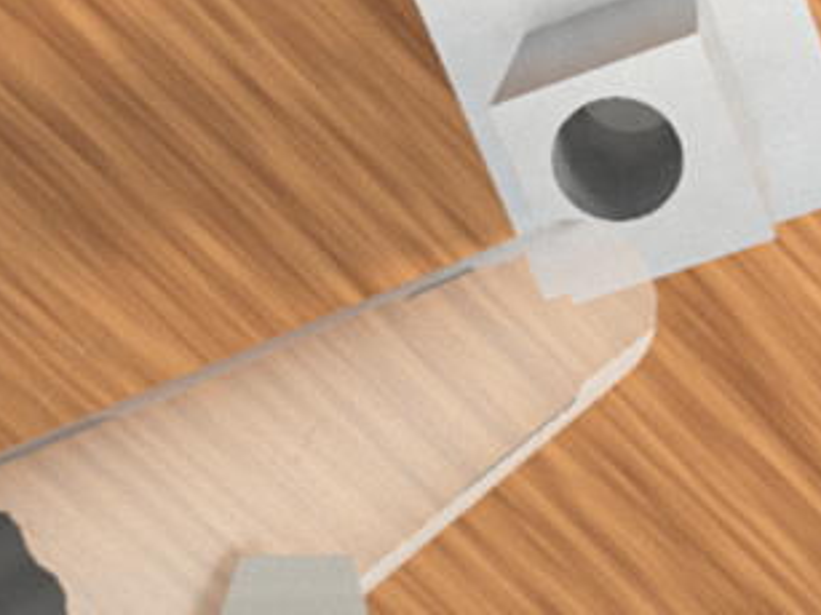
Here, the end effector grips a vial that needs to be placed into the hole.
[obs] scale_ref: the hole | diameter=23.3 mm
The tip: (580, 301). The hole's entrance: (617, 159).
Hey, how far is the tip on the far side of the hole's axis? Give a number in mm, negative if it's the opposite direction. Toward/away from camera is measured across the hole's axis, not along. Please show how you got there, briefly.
Tip at (580, 301), hole at (617, 159)
Gap along the axis ≈ 59.3 mm
Pushed straight in, it lands at (610, 136)
Its miss has a component of 22.4 px to the near side
Scale that way ≈ 5.39 px/mm
Offset = 22.4 / 5.39 = 4.2 mm
Answer: -4.2
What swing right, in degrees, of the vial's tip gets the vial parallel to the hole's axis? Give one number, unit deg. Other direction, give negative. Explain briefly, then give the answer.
Tip at (580, 301)
50 mm back along its center line: (372, 427)
If it were straight, that would be at (529, 579)
The difference has a component of 182.0 px left
At about 11.45 px/mm, that's 182.0 / 11.45 = 15.9 mm
Its tail end leans asin(15.9 / 50) = 19° that way, so its tip points right
Answer: -19
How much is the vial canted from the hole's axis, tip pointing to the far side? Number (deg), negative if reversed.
12
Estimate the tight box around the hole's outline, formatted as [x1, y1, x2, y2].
[551, 96, 683, 221]
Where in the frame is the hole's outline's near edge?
(628, 97)
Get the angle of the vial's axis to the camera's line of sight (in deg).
25
